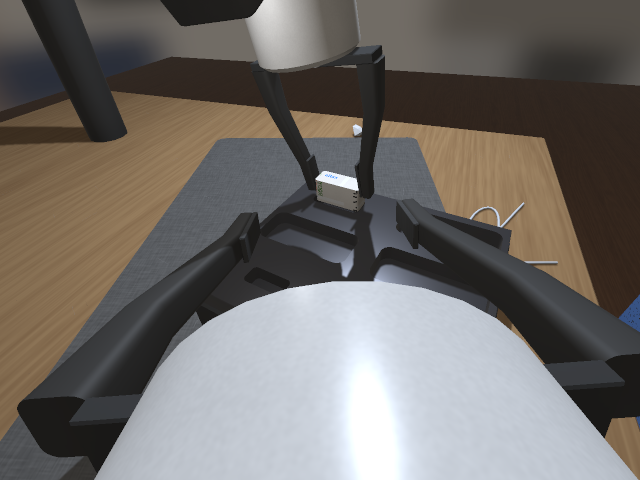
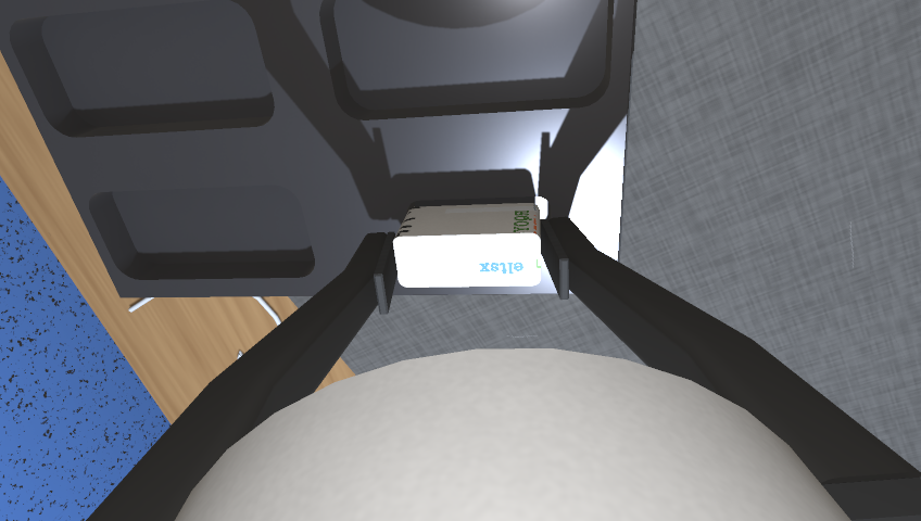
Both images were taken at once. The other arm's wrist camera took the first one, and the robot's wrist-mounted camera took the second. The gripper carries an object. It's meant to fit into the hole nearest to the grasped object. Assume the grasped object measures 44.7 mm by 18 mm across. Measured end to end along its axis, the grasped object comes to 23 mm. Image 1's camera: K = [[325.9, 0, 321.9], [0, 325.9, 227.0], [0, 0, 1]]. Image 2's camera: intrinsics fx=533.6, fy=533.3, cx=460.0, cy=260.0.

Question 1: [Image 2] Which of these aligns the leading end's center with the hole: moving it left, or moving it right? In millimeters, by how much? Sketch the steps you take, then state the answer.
Leading end at (473, 229), hole at (478, 228)
Gap along the axis ≈ 0.5 mm
Pushed straight in, it lands at (474, 228)
Its miss has a component of 4.5 px left
Scale that way ≈ 2.92 px/mm
Offset = 4.5 / 2.92 = 1.5 mm
So: Right, 1.5 mm
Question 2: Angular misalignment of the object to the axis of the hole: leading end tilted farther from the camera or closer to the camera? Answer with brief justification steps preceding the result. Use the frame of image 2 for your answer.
Leading end at (473, 229)
20 mm back along its center line: (467, 256)
If it were straight, that would be at (467, 258)
The difference has a component of 1.7 px closer to the camera
At about 2.78 px/mm, that's 1.7 / 2.78 = 0.6 mm
Its back end leans asin(0.6 / 20) = 2° that way, so its leading end points farther from the camera
So: Farther
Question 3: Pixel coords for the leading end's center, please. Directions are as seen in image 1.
(340, 200)
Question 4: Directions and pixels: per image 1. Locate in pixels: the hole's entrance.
(338, 200)
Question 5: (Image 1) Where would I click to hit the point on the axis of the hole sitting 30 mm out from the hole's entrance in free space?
(339, 173)
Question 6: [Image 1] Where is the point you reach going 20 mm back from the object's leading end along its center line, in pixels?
(340, 183)
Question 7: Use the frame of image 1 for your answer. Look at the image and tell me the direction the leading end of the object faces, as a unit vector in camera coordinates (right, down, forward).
[0.05, 0.76, 0.65]
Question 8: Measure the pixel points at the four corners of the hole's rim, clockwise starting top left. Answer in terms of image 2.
(404, 201), (550, 195), (551, 254), (413, 257)
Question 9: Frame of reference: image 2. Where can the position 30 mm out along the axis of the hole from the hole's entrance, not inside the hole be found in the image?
(469, 273)
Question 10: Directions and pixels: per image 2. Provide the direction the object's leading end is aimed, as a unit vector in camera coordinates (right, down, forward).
[0.12, -0.47, 0.87]
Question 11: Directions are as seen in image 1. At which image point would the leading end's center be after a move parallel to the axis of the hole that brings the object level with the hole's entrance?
(340, 201)
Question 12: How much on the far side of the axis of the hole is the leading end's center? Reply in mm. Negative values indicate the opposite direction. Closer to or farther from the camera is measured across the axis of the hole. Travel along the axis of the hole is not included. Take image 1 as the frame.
-0.7
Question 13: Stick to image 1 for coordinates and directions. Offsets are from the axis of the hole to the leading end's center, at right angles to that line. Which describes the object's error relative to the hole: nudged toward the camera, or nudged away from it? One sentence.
It's nudged toward the camera.
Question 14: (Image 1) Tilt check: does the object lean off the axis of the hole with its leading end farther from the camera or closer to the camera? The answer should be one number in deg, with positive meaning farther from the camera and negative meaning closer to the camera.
1
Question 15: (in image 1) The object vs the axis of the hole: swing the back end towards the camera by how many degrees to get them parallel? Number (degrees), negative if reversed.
-1
